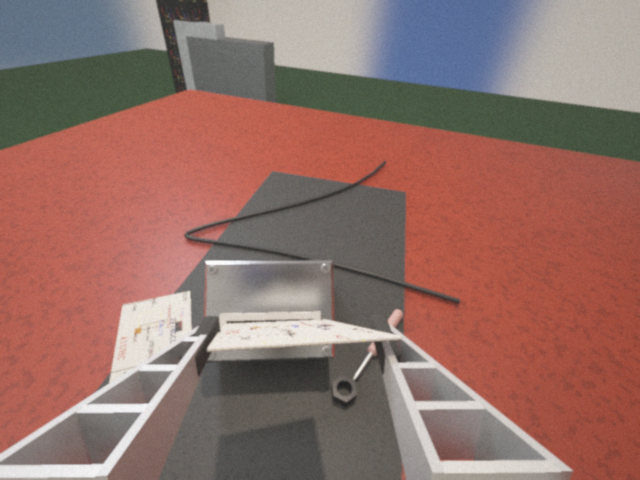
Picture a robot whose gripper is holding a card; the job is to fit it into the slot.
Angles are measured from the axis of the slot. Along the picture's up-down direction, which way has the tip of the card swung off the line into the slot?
Downward
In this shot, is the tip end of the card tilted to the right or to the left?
It's tilted to the left.
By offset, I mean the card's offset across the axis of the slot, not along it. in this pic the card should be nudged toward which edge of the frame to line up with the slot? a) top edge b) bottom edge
b
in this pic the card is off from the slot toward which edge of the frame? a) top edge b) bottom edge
a
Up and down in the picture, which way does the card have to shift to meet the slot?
Down
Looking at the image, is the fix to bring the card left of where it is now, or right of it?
The fix is to bring it left.
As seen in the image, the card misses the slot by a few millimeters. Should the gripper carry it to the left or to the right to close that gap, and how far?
To the left, 5.7 mm
